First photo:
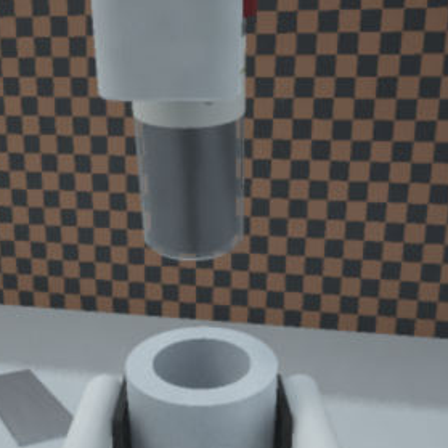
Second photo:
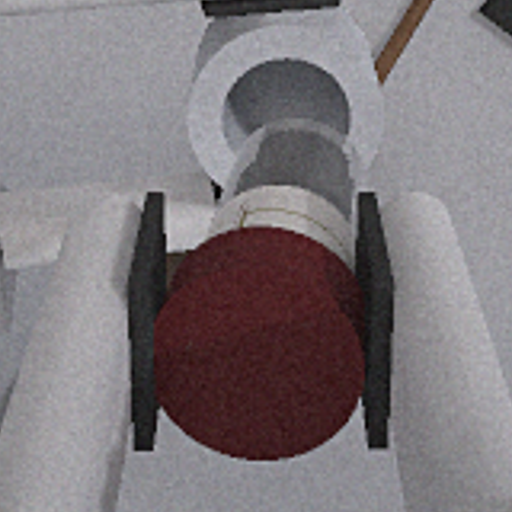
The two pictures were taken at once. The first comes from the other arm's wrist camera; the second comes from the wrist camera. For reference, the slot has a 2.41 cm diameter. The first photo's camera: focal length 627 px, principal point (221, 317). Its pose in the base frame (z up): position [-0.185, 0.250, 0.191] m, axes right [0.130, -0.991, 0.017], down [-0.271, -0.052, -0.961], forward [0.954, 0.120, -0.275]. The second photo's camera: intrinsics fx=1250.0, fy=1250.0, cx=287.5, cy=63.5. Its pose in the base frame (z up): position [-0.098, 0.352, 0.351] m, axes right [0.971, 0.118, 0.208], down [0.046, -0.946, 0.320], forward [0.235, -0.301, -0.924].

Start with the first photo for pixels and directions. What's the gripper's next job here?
Swing the gripped vial's rear end 7° away from the camera, pivoting on its leading end. Shift the gripped vial 1 mm right and 2 mm toward the camera. Then guide it straight in.
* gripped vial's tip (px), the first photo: (194, 239)
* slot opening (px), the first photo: (201, 362)
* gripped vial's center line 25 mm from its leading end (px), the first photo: (189, 126)
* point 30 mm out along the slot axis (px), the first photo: (200, 245)
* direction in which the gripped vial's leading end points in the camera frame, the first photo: [0.01, 0.83, 0.56]
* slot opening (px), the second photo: (286, 119)
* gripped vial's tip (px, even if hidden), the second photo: (299, 179)
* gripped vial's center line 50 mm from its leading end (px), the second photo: (261, 336)
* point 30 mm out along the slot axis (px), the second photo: (289, 185)
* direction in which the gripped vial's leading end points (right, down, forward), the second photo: [0.10, -0.30, 0.95]
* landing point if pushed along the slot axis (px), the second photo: (294, 112)
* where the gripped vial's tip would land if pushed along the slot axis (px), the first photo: (196, 358)
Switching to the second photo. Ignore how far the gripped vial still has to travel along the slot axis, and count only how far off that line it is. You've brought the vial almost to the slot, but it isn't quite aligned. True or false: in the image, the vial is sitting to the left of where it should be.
False
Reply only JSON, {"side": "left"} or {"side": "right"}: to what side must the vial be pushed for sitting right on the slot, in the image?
{"side": "left"}
